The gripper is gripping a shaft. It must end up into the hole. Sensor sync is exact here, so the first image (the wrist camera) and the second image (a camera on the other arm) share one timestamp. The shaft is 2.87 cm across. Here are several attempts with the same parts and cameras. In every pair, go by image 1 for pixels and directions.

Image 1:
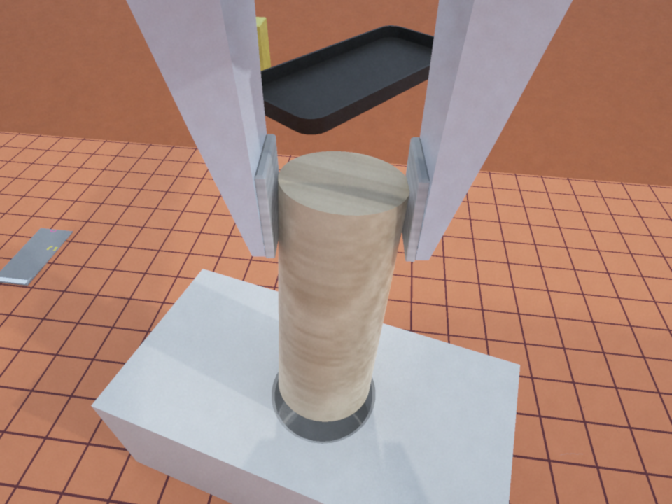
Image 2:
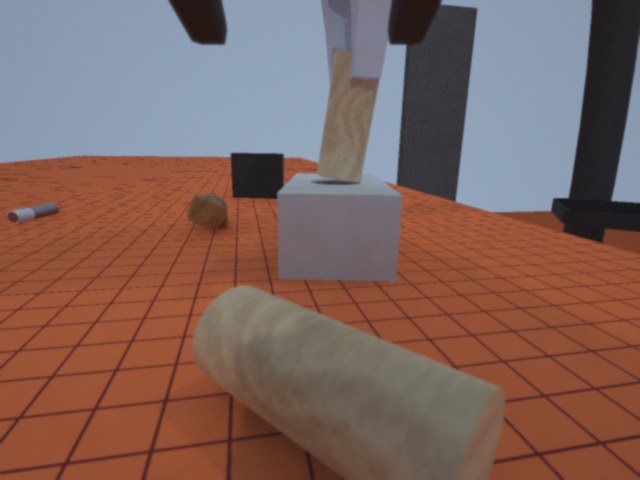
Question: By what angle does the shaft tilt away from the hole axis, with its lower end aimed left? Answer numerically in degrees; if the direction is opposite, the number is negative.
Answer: 4

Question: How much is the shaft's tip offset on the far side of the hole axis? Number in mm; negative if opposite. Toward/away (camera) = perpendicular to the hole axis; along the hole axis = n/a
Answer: 2

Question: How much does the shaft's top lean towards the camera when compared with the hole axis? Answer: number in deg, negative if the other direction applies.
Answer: -7

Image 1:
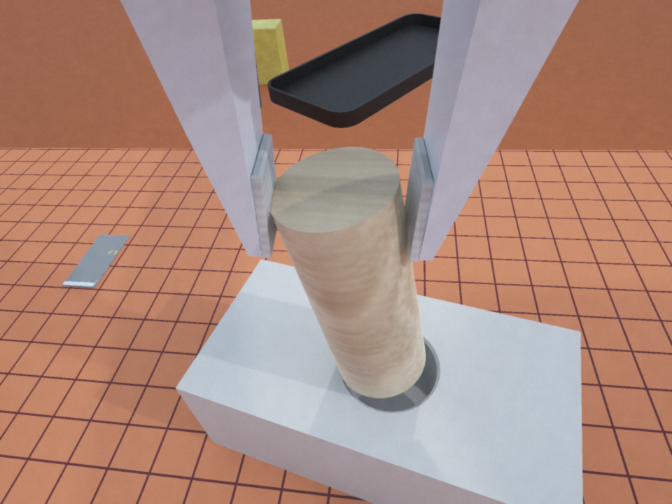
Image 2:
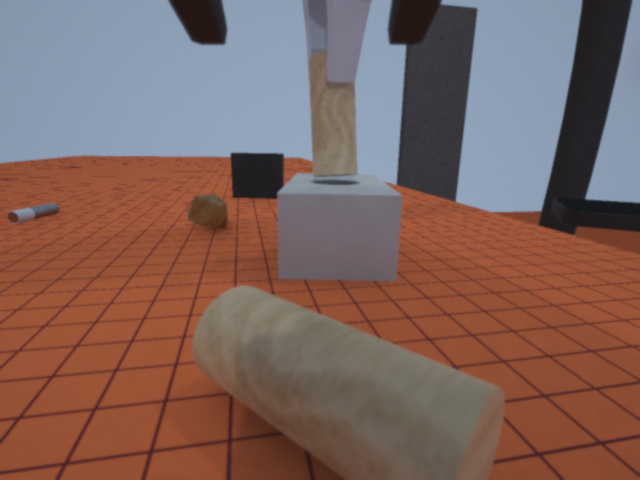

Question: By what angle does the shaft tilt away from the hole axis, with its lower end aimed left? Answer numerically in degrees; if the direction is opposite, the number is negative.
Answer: -8

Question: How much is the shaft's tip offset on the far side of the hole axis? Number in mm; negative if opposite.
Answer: 1

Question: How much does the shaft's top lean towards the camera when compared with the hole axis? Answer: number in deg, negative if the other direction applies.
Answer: 1

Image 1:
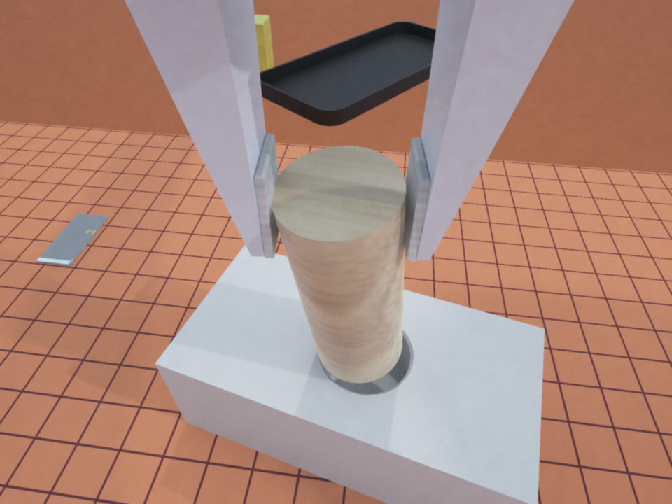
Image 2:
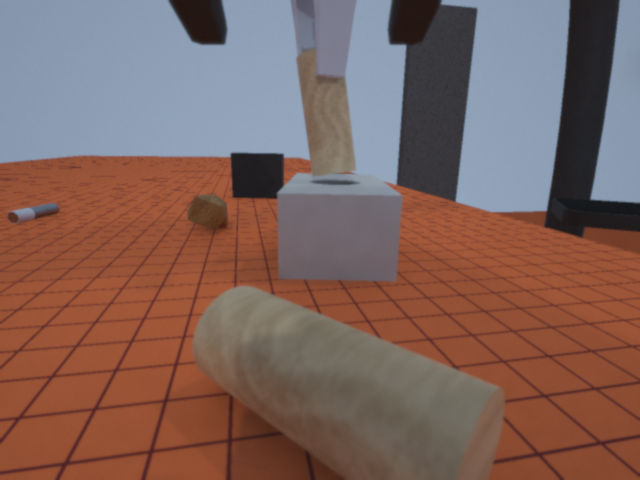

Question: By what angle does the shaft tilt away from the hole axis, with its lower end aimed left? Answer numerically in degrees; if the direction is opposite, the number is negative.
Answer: -6

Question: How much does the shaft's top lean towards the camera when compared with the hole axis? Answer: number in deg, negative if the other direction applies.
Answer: 8

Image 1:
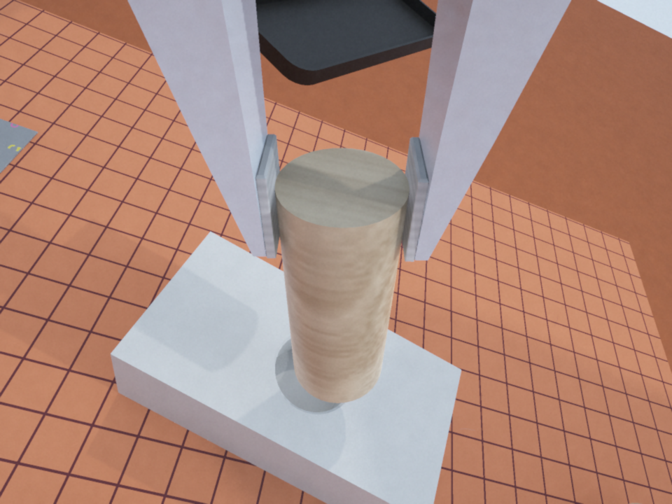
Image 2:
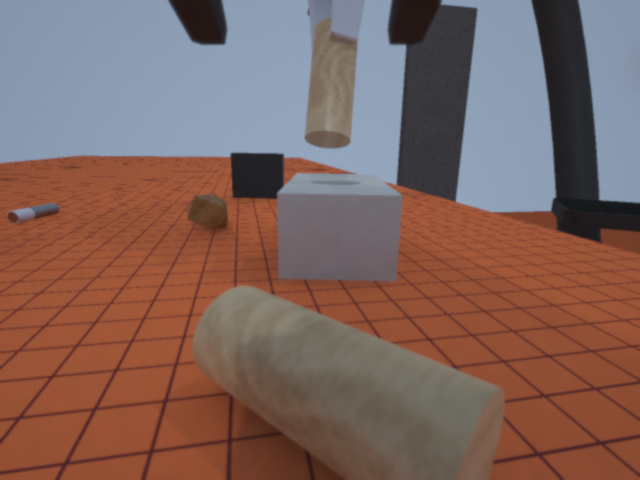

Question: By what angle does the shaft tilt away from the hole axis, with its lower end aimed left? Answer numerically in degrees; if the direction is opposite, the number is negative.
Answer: -18

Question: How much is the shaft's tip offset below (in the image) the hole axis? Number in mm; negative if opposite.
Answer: 6

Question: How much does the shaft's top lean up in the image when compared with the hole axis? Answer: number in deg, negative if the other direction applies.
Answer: 11

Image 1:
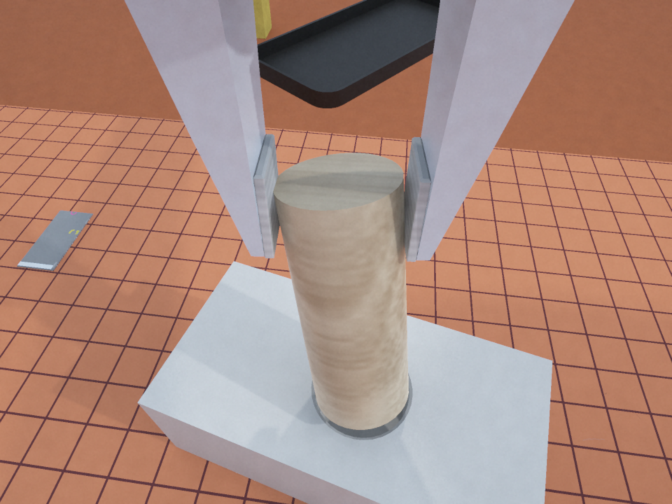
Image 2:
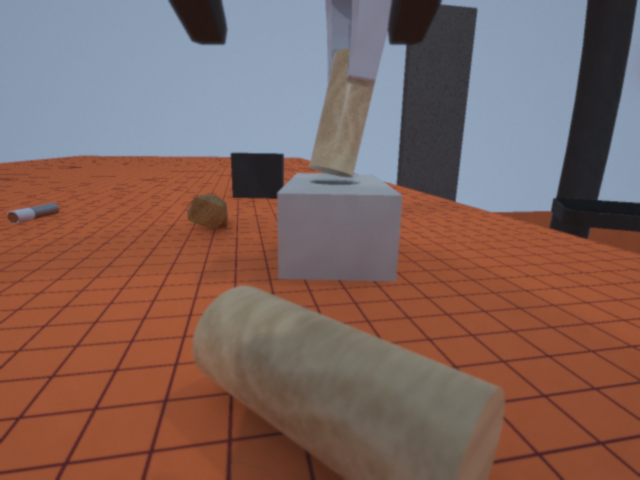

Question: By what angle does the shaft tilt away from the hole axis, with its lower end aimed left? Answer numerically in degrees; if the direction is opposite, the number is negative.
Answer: -9

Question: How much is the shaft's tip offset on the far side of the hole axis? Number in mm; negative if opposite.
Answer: -3

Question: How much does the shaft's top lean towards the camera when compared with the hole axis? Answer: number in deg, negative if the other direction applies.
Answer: -14

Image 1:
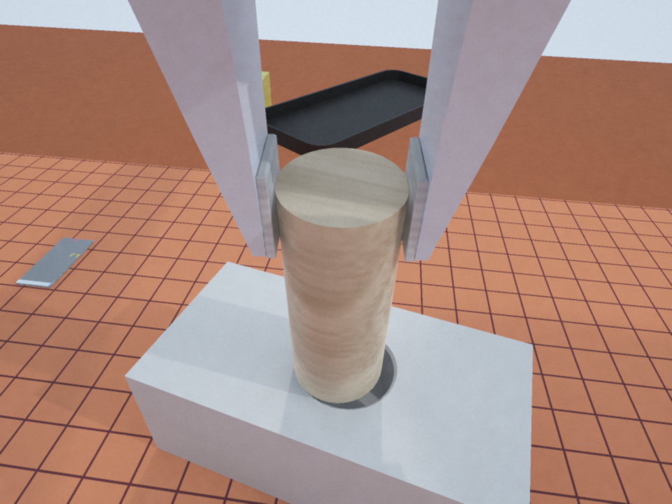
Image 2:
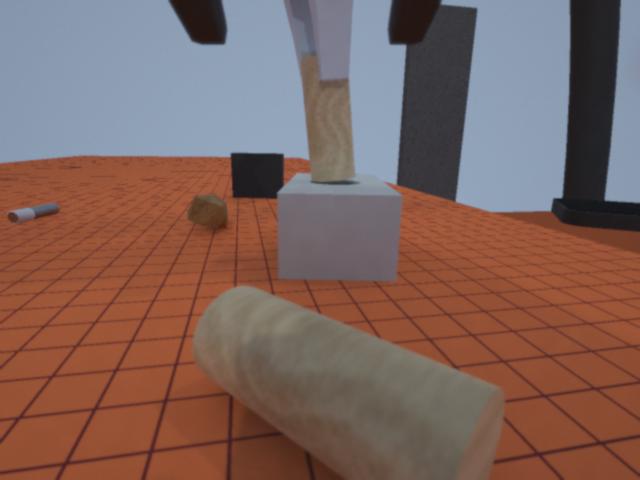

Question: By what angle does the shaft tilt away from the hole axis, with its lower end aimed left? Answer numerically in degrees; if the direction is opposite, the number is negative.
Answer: 0

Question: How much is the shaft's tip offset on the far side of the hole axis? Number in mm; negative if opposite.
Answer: 0

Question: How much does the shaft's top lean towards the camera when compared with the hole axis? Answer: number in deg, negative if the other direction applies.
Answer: 6
